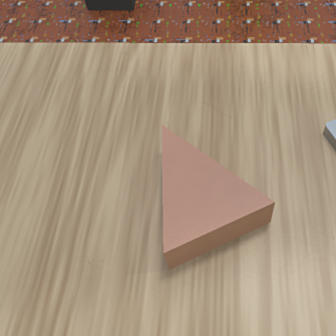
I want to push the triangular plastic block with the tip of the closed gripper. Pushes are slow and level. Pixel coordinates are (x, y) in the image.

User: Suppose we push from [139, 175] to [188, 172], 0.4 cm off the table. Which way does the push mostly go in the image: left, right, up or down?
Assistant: right

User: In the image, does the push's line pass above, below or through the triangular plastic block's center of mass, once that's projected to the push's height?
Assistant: Above it

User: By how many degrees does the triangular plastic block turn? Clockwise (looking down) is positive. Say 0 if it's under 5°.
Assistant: 30
